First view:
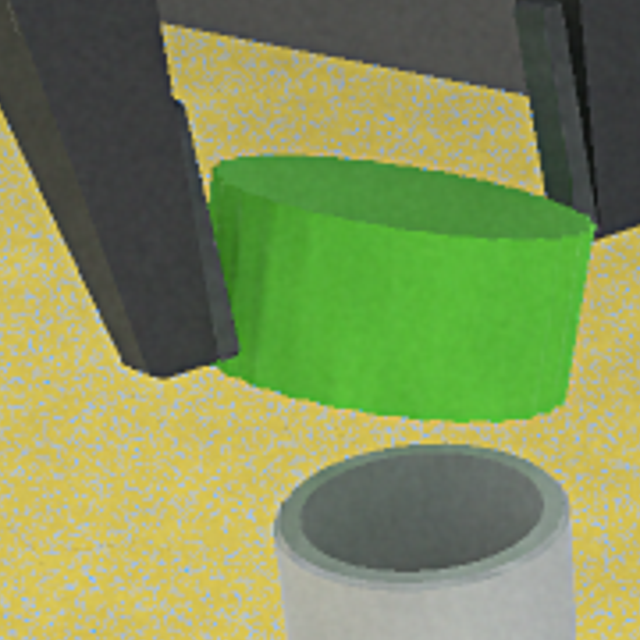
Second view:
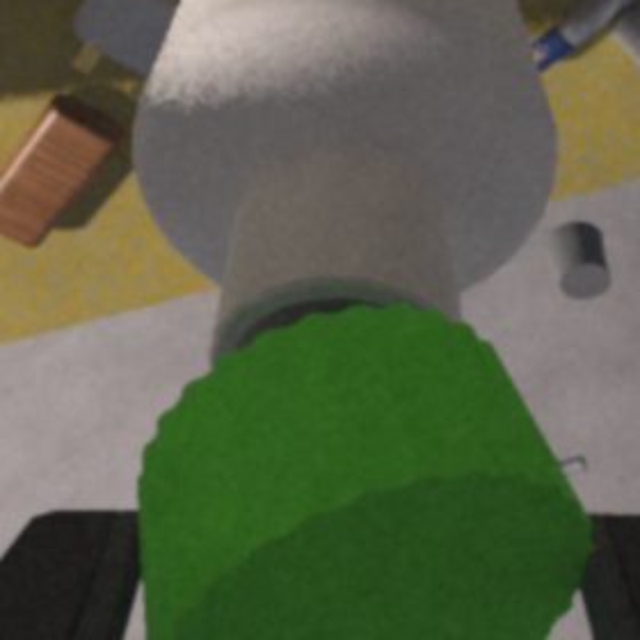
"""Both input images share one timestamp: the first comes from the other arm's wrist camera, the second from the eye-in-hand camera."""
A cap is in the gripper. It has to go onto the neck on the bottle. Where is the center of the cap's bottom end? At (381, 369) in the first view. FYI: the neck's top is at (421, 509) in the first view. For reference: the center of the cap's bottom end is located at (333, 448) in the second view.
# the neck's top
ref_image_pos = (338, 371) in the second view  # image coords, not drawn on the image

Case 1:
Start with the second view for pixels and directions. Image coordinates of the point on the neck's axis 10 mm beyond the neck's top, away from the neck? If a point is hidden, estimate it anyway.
(334, 470)
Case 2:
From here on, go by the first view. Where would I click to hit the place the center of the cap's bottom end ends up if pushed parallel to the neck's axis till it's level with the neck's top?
(391, 488)
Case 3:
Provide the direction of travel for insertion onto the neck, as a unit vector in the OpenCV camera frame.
[0.05, 0.82, 0.58]
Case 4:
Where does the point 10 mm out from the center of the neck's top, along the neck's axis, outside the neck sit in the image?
(412, 400)
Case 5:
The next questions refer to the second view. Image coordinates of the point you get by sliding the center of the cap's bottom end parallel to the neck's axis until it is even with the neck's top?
(338, 337)
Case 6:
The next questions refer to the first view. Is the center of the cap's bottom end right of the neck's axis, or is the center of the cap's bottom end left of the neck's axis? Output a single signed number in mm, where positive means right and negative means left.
-2.3
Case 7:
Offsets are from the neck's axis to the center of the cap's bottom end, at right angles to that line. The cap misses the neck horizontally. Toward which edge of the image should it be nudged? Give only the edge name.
right
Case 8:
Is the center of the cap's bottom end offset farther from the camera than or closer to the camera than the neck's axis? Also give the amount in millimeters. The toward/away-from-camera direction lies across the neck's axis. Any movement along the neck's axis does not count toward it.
4.2 mm farther
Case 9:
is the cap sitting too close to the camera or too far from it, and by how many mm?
too far from the camera, 4.2 mm
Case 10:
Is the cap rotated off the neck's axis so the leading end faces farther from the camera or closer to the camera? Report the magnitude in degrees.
12° closer
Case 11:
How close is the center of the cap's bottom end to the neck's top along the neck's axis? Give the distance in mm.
11.0 mm
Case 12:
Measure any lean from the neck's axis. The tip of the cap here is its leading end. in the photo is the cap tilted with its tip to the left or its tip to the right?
left
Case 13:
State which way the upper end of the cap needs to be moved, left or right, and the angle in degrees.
Left, 13 degrees
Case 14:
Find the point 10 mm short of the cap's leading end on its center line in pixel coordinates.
(397, 246)
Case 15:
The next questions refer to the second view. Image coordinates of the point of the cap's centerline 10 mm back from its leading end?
(369, 569)
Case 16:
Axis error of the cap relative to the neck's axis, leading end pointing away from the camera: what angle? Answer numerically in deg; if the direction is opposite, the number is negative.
5
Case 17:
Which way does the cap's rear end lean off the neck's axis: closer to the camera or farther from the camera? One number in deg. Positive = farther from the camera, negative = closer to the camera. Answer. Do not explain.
-5
